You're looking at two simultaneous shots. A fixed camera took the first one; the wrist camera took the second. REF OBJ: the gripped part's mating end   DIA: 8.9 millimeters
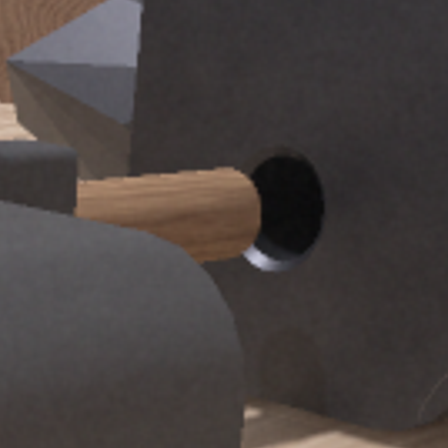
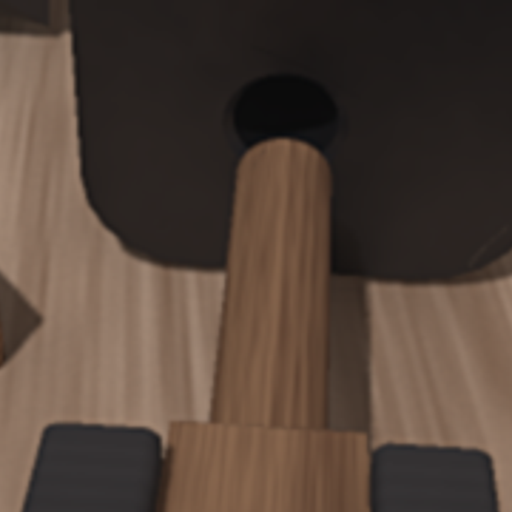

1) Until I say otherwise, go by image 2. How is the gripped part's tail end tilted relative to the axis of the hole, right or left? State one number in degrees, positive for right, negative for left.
0.0
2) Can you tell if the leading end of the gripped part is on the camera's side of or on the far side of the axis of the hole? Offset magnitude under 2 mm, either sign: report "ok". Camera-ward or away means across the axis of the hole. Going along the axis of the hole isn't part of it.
ok
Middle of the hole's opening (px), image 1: (276, 209)
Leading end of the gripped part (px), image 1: (226, 213)
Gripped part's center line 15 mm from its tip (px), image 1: (129, 225)
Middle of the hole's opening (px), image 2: (285, 125)
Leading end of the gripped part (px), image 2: (284, 177)
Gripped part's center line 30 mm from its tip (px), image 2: (268, 434)
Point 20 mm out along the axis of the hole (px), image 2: (276, 261)
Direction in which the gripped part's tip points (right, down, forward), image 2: [0.04, -0.56, 0.83]
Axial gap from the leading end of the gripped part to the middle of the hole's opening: 8.5 mm
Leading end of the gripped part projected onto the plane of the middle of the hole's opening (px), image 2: (287, 124)
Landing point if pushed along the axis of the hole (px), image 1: (277, 207)
